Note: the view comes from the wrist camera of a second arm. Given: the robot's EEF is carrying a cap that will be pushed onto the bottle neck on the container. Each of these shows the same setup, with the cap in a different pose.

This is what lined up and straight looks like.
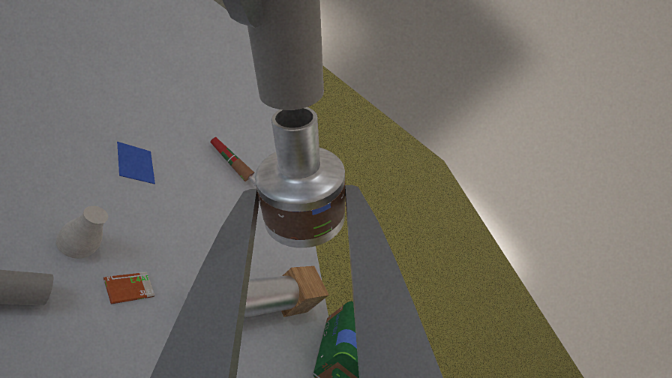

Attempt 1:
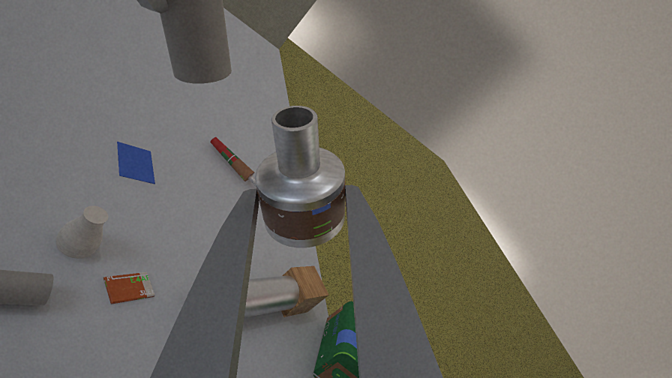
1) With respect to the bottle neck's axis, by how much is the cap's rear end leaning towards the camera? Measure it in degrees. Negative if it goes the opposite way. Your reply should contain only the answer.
-4
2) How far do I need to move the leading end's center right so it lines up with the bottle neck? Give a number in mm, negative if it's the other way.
22.6
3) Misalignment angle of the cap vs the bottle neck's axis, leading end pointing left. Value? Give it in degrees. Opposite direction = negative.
5
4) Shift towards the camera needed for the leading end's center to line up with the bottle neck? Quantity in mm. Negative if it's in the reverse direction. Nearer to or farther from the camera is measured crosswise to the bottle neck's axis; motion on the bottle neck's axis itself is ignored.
25.1
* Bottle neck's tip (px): [294, 117]
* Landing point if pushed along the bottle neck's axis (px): [206, 86]

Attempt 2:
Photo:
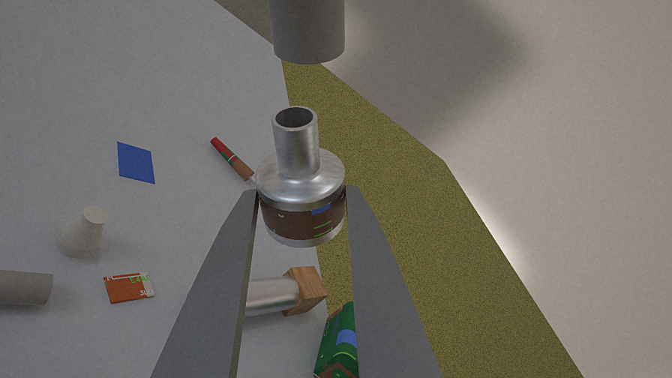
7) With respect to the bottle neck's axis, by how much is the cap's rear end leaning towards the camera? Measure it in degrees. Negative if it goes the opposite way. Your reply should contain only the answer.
0
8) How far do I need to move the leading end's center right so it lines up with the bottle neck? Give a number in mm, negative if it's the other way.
-5.3
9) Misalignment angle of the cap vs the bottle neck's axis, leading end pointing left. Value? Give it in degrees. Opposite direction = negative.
0
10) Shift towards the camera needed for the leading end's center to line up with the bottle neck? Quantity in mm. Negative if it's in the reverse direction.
-1.7
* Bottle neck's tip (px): [294, 117]
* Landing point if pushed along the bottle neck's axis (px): [314, 119]

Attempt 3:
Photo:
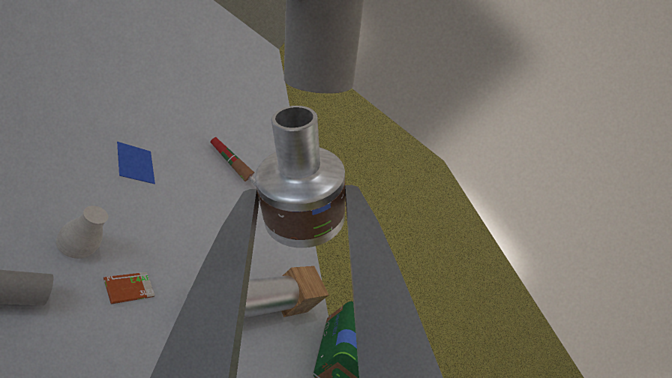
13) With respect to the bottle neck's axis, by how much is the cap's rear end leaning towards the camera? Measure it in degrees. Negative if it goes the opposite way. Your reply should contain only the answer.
-11
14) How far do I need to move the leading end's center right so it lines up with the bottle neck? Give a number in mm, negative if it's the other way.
-6.9
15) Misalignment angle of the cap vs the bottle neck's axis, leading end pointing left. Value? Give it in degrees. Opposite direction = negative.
8
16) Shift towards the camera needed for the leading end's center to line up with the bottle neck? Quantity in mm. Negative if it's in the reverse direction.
-5.9
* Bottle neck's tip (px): [294, 117]
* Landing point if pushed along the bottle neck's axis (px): [321, 127]

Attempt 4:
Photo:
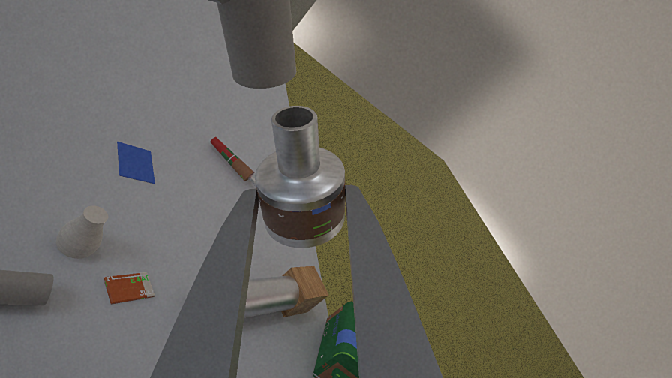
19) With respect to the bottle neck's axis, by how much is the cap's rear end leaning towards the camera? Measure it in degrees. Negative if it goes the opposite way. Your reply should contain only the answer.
0
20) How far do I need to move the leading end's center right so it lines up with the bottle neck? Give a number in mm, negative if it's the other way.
6.2
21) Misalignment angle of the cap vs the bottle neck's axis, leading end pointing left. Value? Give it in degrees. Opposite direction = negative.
0
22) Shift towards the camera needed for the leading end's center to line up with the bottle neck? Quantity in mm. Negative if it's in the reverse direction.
6.1
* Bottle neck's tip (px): [294, 117]
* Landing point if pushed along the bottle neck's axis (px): [270, 107]

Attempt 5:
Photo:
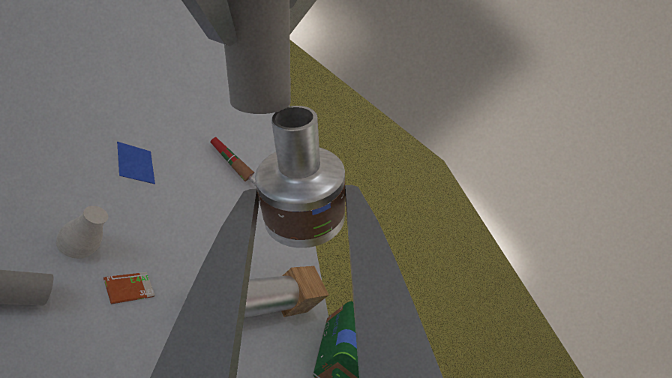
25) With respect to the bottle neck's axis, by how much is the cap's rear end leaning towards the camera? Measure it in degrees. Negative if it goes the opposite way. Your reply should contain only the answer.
-7
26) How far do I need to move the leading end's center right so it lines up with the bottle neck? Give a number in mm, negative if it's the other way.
8.5
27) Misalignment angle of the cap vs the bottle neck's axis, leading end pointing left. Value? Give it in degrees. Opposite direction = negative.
6
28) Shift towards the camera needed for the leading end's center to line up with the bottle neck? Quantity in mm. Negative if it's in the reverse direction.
7.3
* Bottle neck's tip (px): [294, 117]
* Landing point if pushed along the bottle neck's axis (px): [261, 106]

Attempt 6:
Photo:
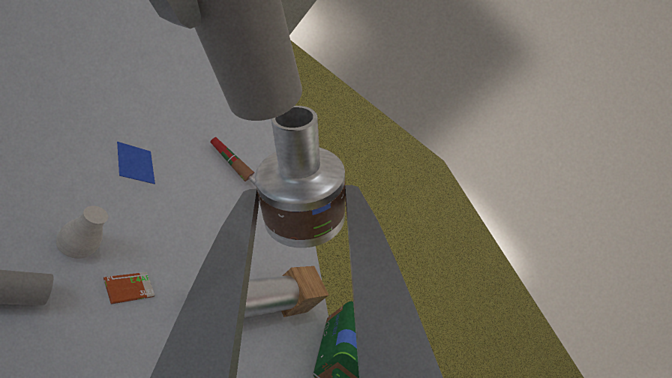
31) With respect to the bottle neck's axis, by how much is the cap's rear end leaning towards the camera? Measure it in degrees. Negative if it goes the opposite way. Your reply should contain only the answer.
7
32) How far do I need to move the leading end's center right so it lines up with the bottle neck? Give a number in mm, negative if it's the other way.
6.2
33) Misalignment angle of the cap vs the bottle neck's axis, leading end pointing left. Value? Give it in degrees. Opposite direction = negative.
-8
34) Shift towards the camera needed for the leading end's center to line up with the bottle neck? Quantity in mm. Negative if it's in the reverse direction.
-11.7
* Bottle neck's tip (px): [294, 117]
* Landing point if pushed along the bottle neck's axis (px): [273, 145]

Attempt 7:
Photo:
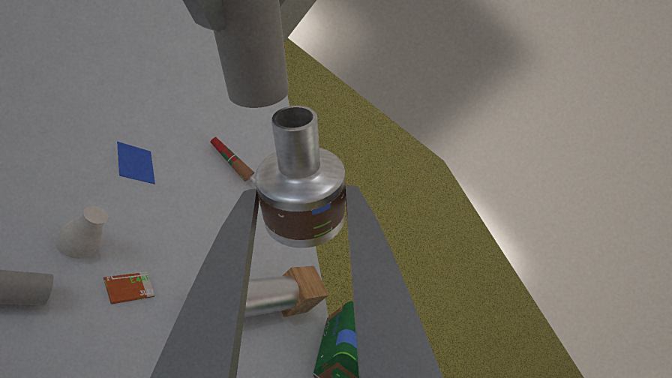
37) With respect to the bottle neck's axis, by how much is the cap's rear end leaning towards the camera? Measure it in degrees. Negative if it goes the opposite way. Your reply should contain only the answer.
0
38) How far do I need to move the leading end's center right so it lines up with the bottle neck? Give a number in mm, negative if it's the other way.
8.6
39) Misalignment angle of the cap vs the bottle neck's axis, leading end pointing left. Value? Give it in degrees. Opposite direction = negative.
0
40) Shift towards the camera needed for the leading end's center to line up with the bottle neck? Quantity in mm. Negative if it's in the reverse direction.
8.3
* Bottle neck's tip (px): [294, 117]
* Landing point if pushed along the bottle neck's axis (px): [261, 105]
